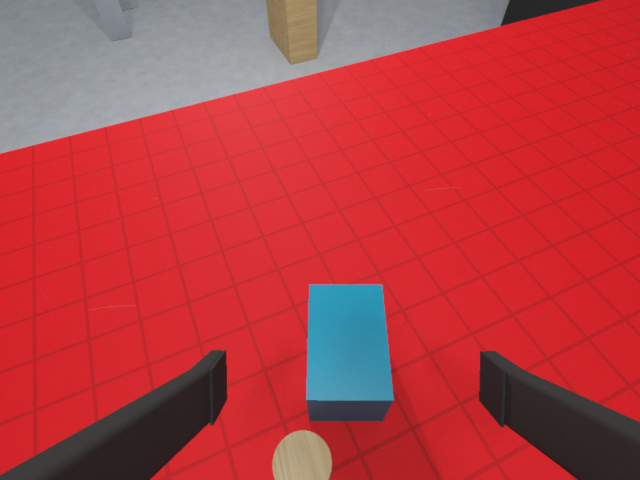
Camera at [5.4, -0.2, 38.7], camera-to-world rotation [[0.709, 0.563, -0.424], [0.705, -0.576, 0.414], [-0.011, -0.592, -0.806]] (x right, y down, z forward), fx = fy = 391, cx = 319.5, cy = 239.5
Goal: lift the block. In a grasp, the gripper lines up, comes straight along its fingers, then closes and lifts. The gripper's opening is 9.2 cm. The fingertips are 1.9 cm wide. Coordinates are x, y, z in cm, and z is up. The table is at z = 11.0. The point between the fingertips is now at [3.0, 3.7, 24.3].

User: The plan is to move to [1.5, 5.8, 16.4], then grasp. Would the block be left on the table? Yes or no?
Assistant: No
